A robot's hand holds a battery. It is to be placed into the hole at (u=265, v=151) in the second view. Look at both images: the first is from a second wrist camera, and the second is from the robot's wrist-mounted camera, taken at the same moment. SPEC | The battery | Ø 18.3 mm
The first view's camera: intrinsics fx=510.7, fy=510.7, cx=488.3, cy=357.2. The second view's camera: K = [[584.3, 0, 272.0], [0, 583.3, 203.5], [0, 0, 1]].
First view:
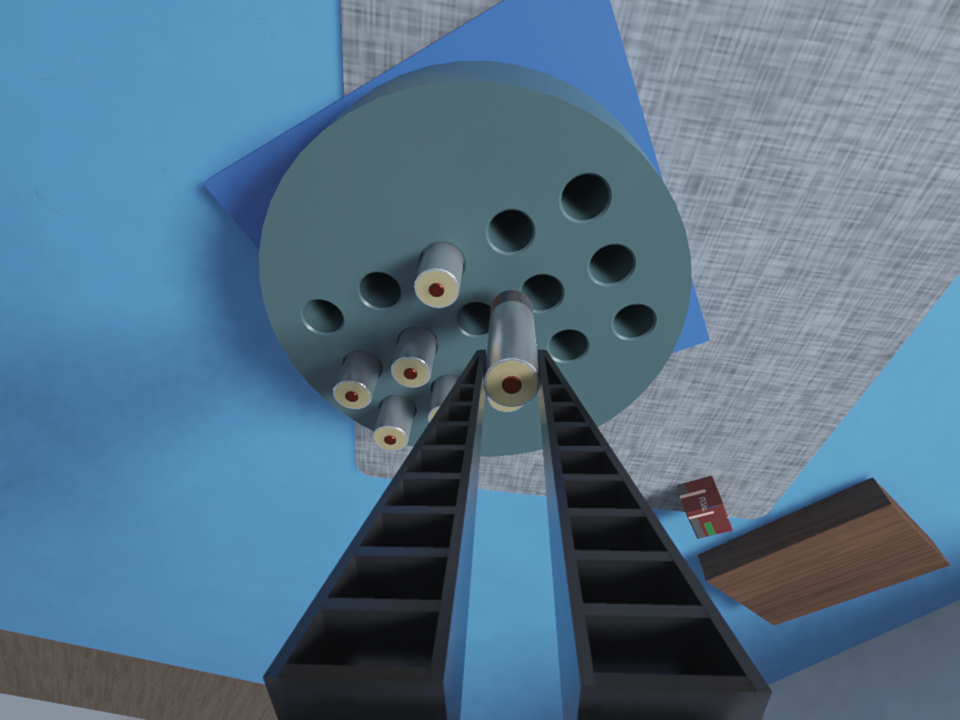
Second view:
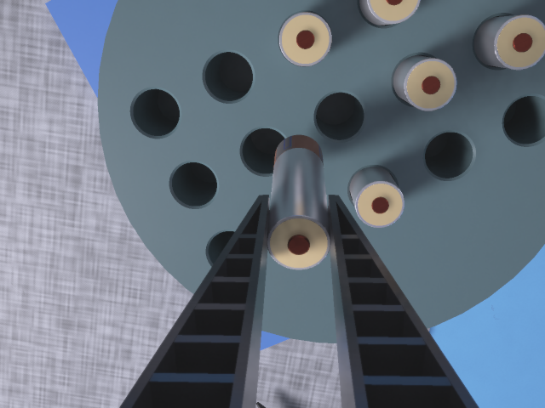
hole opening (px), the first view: (541, 294)
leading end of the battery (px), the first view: (511, 309)
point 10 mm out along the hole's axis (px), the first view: (542, 305)
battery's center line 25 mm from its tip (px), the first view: (511, 333)
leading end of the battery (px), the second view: (298, 156)
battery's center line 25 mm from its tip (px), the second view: (298, 184)
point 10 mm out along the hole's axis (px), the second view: (263, 156)
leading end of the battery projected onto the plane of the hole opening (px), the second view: (298, 150)
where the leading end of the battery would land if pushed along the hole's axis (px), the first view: (511, 295)
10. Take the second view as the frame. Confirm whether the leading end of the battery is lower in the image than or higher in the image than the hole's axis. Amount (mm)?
1 mm higher
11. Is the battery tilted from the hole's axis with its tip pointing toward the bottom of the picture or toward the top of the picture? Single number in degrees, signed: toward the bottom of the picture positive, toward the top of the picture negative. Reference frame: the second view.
-11
